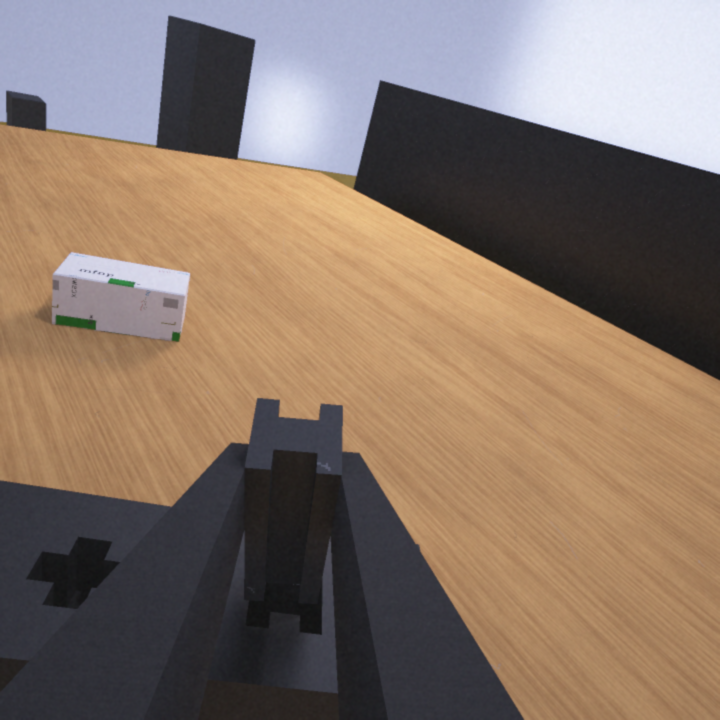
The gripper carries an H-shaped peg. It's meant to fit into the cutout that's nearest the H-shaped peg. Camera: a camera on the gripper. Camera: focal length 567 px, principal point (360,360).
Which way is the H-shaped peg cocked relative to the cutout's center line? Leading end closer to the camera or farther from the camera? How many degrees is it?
15.7° farther
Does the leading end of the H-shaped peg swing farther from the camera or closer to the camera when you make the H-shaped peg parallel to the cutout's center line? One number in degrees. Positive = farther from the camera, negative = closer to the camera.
-15.7
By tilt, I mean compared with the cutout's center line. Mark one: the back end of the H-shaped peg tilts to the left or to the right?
left
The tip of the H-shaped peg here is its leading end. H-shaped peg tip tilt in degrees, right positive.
4.6
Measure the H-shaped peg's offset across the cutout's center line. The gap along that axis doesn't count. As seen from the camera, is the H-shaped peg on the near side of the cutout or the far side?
far
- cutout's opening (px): (286,598)
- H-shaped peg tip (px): (284,567)
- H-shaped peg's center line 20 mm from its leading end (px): (289,517)
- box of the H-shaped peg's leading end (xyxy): [244, 534, 320, 603]
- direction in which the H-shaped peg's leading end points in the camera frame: [-0.14, 0.74, 0.66]
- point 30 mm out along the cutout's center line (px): (315,494)
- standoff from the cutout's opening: 5.9 mm
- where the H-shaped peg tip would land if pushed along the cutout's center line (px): (279,586)
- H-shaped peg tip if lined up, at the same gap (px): (291,579)
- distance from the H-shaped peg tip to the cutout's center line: 3.4 mm
